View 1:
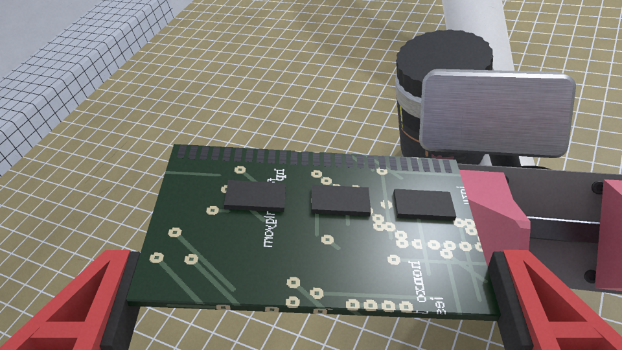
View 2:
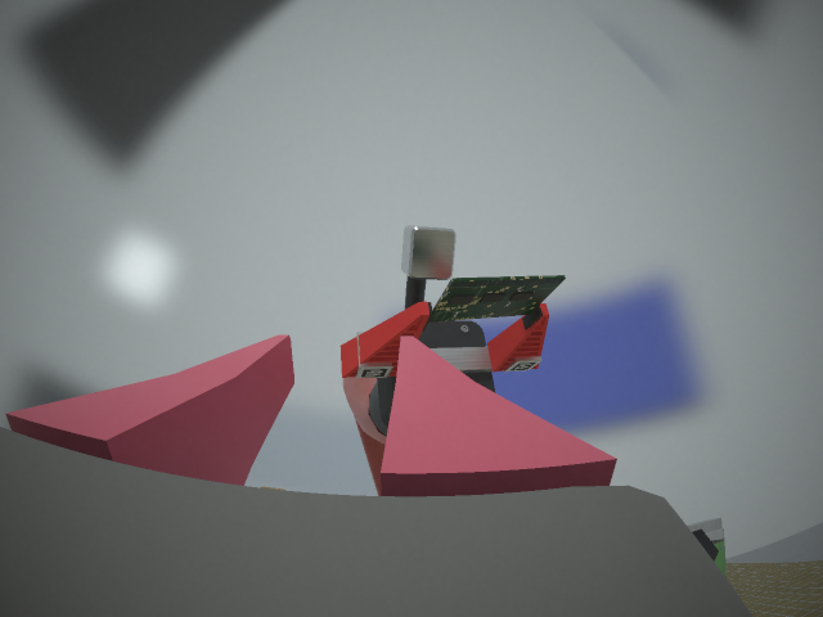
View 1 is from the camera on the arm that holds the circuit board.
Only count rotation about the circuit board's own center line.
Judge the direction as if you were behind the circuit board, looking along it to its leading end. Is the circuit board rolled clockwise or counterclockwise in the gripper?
clockwise

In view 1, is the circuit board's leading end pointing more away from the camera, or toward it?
away
